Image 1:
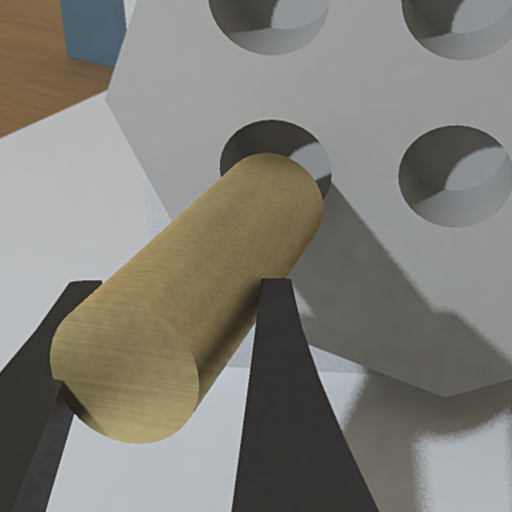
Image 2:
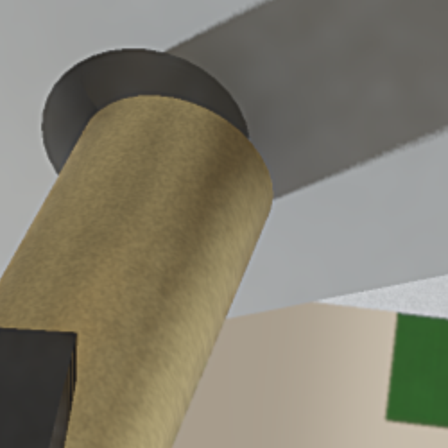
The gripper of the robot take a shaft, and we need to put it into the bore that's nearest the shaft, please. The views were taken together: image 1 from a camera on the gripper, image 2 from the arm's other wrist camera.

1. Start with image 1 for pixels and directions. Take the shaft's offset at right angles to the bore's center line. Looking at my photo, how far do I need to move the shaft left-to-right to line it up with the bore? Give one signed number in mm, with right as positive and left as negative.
-1.2 mm
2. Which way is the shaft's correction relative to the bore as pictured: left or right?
Left
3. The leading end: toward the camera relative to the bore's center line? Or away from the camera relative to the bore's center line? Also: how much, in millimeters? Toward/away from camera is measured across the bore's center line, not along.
away, 3.8 mm
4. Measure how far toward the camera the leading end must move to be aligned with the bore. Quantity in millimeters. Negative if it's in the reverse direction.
+3.8
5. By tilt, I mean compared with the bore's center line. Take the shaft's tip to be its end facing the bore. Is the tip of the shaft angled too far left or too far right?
Too far right
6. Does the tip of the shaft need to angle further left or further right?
Further left
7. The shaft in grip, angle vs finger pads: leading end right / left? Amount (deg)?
right, 13°
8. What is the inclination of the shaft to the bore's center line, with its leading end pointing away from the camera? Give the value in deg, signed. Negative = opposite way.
+5
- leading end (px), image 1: [271, 204]
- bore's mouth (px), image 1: [275, 171]
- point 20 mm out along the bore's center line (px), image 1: [256, 226]
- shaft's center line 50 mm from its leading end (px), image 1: [155, 336]
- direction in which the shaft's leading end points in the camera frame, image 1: [0.22, -0.26, 0.94]
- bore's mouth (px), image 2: [145, 140]
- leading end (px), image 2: [175, 176]
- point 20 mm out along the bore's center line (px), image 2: [103, 262]
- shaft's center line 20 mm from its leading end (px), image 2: [103, 323]
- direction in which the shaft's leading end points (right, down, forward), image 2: [0.24, -0.65, 0.72]
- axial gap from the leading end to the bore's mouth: 5.4 mm
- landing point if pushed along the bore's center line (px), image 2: [185, 145]
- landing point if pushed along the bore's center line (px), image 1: [276, 190]
